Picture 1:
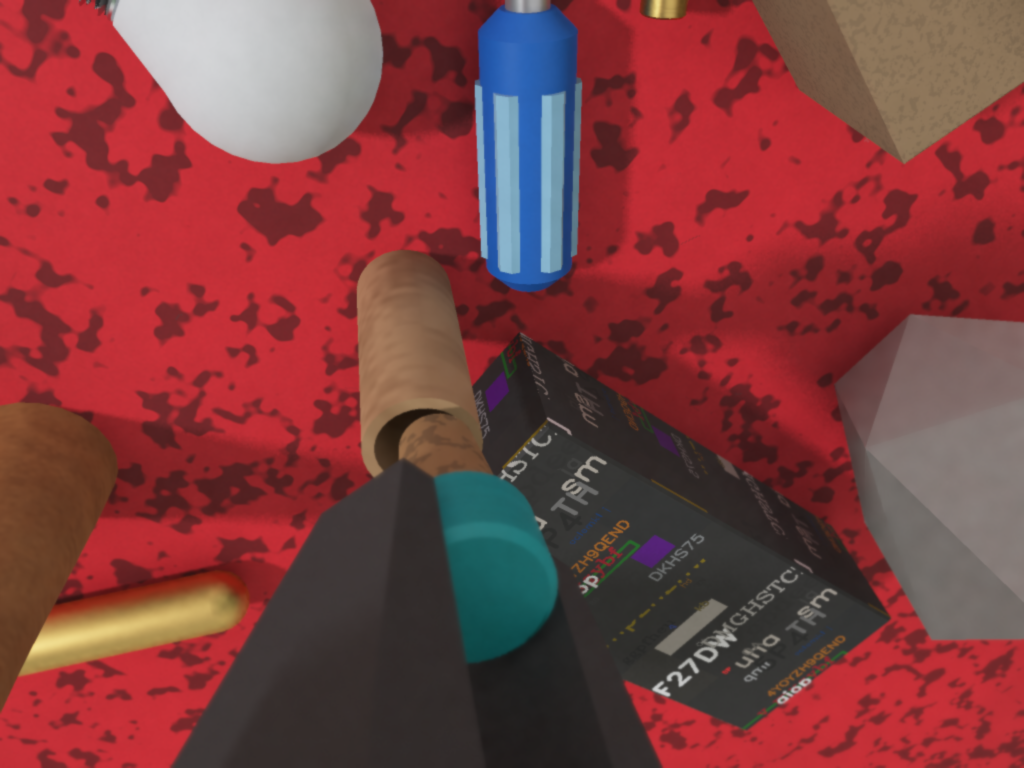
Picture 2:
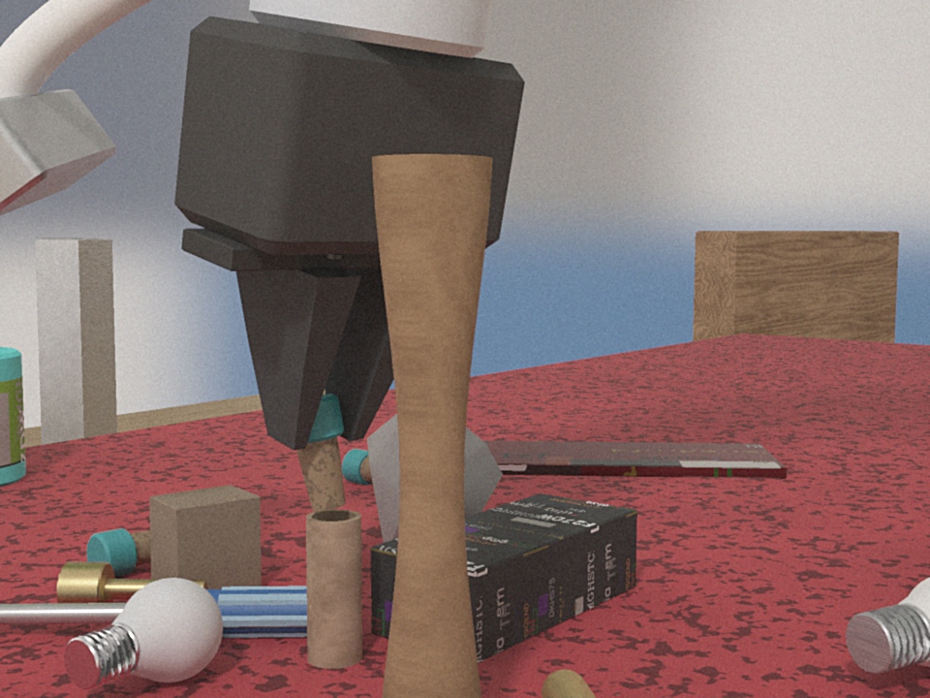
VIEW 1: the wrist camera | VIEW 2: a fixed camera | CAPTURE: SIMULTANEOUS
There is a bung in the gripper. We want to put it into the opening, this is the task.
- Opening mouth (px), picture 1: (422, 447)
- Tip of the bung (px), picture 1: (436, 447)
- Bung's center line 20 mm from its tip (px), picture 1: (458, 533)
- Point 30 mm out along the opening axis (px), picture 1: (444, 625)
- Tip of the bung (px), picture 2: (329, 506)
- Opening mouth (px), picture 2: (333, 516)
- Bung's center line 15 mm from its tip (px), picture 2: (319, 456)
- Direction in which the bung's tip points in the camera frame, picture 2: [0.18, 0.98, 0.07]
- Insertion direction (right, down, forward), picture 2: [0.00, 0.99, 0.10]
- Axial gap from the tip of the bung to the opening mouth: 2.3 mm
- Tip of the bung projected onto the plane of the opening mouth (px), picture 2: (329, 514)
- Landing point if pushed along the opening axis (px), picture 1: (435, 437)

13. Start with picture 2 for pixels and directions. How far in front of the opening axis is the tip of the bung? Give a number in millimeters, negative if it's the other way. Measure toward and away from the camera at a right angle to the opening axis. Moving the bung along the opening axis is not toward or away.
-1.9

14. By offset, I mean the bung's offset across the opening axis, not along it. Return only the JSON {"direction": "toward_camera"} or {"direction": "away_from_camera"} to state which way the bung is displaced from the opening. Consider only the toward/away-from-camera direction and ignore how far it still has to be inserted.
{"direction": "away_from_camera"}

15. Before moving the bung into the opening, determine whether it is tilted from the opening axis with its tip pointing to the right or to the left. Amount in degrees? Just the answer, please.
10° right

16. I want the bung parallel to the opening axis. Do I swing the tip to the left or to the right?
Left

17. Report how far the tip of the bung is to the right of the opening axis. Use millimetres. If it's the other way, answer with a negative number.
-1.4

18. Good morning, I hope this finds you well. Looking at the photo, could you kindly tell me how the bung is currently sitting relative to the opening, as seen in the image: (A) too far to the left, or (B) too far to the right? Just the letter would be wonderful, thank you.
A

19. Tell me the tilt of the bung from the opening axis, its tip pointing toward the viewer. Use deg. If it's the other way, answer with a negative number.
3

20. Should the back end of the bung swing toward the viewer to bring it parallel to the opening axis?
Yes

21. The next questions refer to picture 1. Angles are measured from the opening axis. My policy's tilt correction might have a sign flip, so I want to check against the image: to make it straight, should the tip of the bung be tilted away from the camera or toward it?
The tip should be tilted toward the camera.

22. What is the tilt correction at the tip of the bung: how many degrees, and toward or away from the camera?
10° toward the camera

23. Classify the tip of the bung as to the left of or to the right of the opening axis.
Right

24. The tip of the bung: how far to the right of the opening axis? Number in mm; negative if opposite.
1.8
